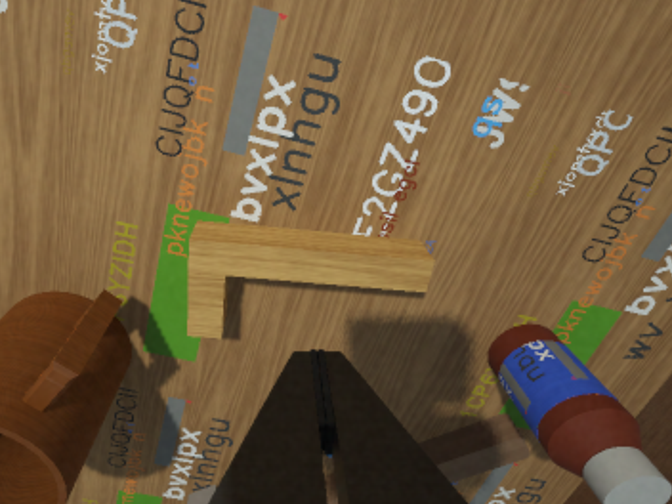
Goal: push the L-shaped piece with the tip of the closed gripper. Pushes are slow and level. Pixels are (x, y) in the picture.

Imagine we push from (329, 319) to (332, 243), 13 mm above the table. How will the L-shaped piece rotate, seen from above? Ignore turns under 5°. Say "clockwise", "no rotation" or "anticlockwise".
anticlockwise
